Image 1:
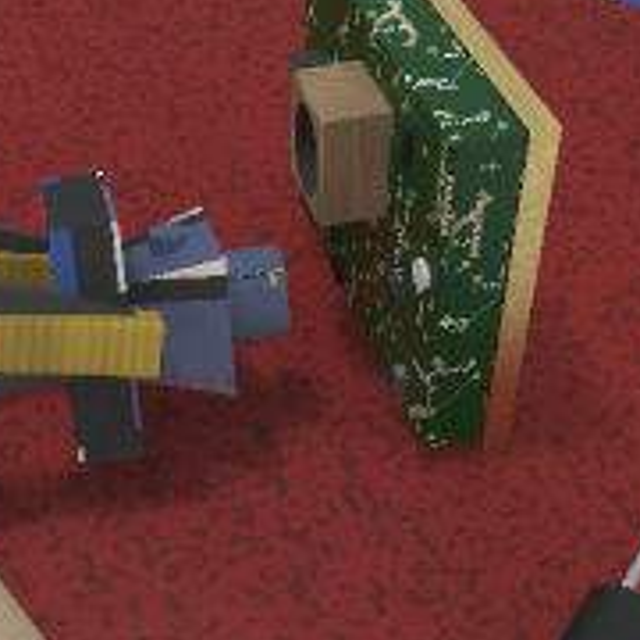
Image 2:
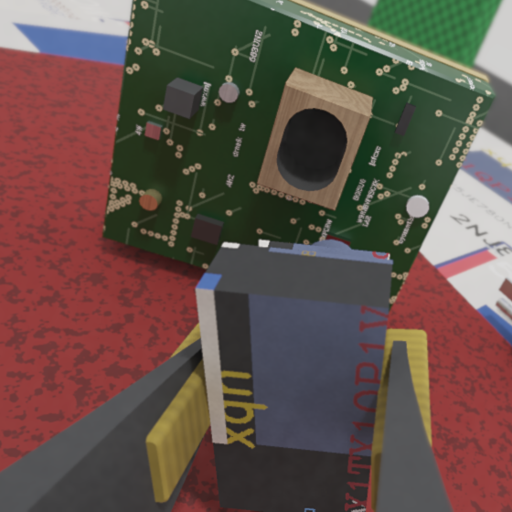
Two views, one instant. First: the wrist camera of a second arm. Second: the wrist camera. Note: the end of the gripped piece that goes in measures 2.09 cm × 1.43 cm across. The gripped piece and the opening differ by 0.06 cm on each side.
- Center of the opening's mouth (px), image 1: [305, 149]
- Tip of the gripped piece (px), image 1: [281, 289]
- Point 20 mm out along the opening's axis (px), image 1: [217, 164]
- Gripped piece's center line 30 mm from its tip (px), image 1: [148, 309]
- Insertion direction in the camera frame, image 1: [0.98, -0.17, 0.12]
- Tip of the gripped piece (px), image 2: [330, 272]
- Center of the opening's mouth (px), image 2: [311, 151]
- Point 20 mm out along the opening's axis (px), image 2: [299, 185]
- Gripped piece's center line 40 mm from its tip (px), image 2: [302, 383]
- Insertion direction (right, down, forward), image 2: [0.01, -0.52, 0.85]
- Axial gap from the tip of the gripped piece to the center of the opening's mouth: 9.5 mm
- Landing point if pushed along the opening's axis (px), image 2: [334, 253]
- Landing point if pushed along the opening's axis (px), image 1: [322, 281]

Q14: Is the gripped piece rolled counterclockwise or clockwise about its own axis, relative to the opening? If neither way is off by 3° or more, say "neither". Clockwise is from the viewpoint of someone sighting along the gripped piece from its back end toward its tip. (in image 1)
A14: Counterclockwise

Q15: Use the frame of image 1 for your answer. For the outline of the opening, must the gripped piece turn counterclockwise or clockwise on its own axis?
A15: Clockwise

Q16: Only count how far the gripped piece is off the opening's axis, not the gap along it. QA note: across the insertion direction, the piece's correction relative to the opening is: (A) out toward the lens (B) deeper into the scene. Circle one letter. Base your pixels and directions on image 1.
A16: A

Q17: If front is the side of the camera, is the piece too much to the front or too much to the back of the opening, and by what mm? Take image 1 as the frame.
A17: Too much to the back, 5.7 mm.

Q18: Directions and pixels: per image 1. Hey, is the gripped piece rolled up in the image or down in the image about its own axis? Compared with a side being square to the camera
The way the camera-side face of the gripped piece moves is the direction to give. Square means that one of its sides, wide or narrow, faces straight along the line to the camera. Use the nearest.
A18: Down

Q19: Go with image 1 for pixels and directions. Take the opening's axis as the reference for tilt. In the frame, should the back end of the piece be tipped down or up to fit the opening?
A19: down

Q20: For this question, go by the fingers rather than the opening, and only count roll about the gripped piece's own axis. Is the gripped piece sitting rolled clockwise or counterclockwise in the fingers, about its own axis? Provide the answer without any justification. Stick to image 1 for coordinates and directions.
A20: Clockwise

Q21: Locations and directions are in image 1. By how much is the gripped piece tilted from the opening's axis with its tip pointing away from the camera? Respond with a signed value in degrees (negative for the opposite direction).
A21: -2

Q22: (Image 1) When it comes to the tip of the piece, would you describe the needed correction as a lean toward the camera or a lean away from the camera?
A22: Away

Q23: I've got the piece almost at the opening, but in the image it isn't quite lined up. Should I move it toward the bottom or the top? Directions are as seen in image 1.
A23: top

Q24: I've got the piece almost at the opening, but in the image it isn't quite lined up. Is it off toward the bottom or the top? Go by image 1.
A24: bottom

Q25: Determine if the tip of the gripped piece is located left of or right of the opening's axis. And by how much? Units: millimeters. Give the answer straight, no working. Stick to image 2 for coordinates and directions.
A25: Right, 11.8 mm
